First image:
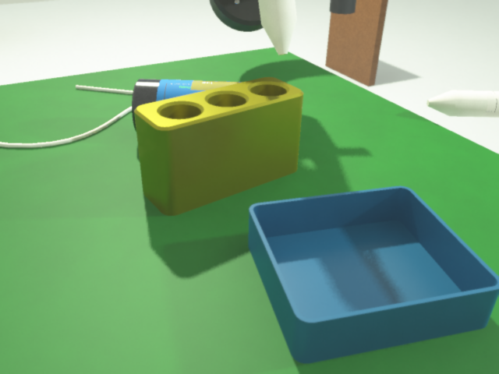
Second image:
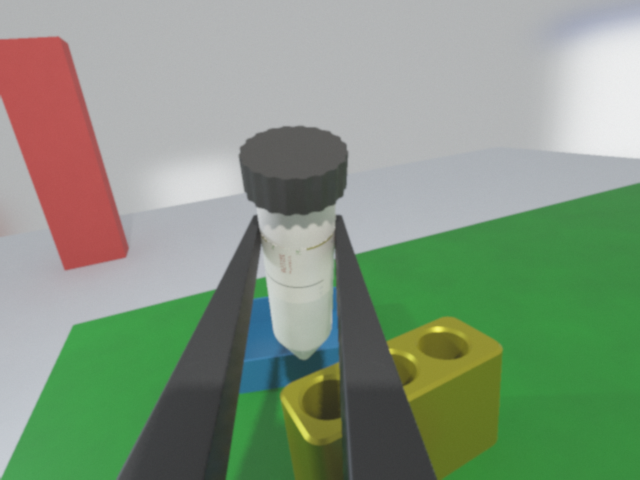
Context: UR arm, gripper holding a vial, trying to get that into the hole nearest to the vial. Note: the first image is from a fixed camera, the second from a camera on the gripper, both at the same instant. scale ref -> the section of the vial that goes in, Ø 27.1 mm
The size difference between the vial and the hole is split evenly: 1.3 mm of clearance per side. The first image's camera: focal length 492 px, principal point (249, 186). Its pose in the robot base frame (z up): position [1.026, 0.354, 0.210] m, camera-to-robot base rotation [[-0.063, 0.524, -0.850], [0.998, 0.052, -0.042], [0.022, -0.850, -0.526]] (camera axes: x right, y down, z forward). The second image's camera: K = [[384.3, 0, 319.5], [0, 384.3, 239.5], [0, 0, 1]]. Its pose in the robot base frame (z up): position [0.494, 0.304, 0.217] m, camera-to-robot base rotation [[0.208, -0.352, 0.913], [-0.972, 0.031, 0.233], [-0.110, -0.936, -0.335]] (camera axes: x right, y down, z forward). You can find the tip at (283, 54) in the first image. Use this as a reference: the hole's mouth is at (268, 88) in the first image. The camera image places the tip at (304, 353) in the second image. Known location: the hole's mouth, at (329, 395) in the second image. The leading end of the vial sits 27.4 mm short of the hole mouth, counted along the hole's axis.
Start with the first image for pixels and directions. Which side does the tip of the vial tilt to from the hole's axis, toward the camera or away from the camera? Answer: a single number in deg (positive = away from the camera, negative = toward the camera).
-21
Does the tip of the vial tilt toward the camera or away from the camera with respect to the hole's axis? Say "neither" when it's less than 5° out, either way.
toward
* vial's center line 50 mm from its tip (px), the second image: (300, 288)
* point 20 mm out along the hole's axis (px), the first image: (269, 63)
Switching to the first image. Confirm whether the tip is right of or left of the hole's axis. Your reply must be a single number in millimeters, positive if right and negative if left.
10.0
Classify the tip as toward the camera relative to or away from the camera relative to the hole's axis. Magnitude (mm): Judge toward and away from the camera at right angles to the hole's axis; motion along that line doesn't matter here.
away, 1.7 mm
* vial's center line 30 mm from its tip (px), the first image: (278, 13)
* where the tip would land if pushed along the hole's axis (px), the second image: (310, 396)
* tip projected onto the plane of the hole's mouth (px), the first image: (281, 88)
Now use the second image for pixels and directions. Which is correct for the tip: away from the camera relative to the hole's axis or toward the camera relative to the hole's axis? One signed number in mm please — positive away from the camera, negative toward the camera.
1.4
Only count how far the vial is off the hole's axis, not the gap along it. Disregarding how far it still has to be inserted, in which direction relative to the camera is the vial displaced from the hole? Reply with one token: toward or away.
away
